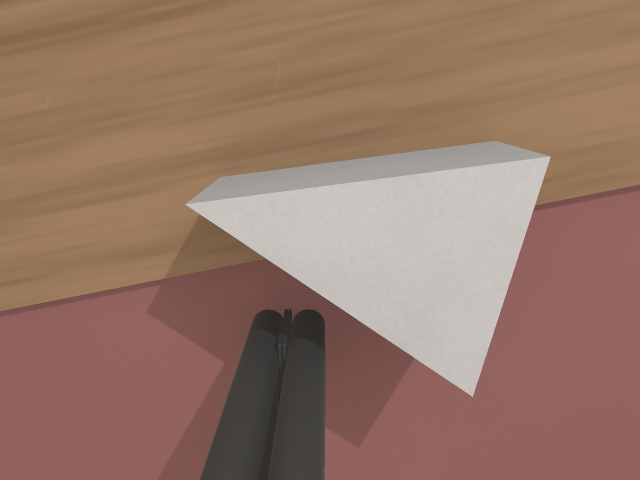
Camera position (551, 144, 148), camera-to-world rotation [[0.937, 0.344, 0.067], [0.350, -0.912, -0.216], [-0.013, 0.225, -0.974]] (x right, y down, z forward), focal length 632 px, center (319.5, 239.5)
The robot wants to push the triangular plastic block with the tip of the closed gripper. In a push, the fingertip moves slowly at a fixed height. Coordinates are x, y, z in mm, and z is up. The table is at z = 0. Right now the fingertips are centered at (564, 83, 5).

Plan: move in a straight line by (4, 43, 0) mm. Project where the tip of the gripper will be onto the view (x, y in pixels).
(369, 194)

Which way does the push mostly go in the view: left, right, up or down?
up

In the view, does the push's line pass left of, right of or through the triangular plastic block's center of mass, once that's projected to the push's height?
Left of it

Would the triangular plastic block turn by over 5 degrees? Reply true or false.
true
